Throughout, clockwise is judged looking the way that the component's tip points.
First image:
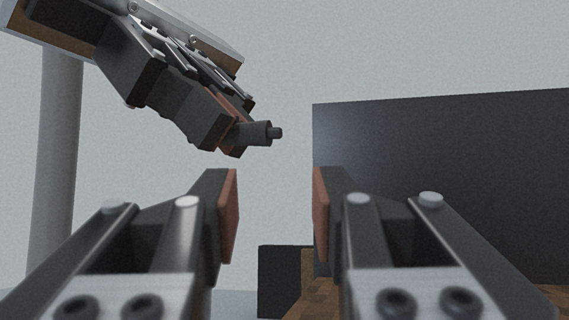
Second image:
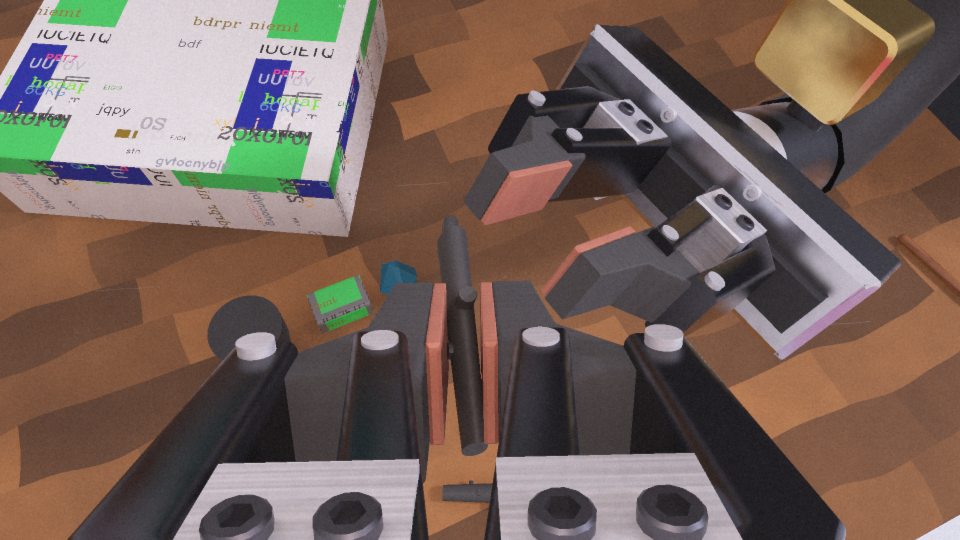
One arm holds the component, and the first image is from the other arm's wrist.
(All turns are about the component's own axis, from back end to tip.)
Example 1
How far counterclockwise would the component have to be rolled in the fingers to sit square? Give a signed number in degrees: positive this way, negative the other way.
13
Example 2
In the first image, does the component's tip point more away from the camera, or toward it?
toward
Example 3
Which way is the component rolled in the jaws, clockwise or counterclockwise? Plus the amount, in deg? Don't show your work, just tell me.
clockwise, 13°
